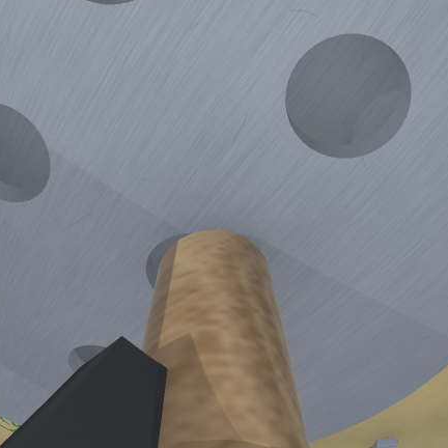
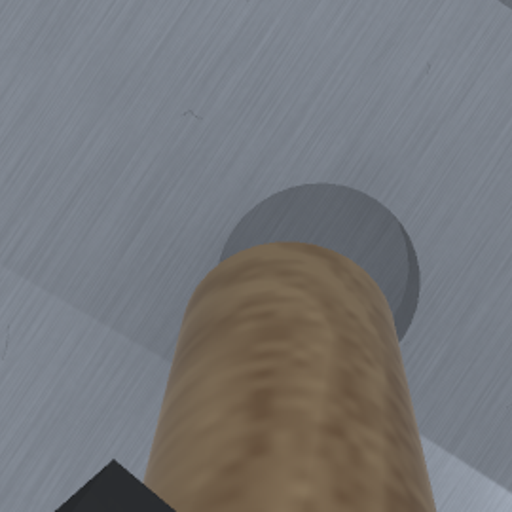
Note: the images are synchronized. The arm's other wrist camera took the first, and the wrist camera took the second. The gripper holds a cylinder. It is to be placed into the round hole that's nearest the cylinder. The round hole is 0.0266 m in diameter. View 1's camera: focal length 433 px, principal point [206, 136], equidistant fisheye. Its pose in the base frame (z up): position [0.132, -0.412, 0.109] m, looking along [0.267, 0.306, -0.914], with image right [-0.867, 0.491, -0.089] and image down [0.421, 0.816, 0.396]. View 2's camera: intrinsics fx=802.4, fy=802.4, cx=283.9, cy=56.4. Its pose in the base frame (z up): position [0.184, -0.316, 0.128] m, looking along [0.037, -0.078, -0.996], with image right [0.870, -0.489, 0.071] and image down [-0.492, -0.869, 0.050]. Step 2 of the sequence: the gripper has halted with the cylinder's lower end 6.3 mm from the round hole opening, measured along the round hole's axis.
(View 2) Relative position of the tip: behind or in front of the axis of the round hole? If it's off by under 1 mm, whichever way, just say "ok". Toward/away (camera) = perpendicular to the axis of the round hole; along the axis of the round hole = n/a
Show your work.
View 2: tip at [288, 340], round hole at [318, 285]
View 1: tip at [213, 279], round hole at [197, 275]
Let g be the gap along the axis, d the offset away from view 2's camera, and s the offset to the right in view 2
s ≈ -5.5 mm
In view 2 it looks 4.9 mm out along the axis: 0.34 g + 0.94 d + 0.07 s = 4.9
In view 1 it looks 0.4 mm out along the axis: 0.67 g - 0.69 d + 0.28 s = 0.4
Solving: g = 6.3 mm, d = 3.3 mm
Answer: Behind
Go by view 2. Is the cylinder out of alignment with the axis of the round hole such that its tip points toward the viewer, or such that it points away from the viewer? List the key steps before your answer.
Tip at [288, 340]
20 mm back along its center line: [287, 458]
If it were straight, that would be at [303, 423]
The difference has a component of 30.6 px away from the viewer
At about 9.99 px/mm, that's 30.6 / 9.99 = 3.1 mm
Its back end leans asin(3.1 / 20) = 9° that way, so its tip points toward the viewer
Answer: Toward
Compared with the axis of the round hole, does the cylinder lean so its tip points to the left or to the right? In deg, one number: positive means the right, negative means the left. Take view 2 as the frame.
7
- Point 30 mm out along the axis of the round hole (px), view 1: [182, 371]
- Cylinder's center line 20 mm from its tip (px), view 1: [214, 332]
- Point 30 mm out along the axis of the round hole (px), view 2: [355, 393]
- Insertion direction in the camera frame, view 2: [-0.07, -0.05, 1.00]
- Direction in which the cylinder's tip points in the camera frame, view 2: [0.01, -0.23, 0.97]
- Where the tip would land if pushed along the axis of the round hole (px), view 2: [284, 320]
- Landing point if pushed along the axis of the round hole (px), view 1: [215, 262]
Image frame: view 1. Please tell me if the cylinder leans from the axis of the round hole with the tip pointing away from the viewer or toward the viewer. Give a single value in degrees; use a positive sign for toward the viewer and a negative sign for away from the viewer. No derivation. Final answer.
-11
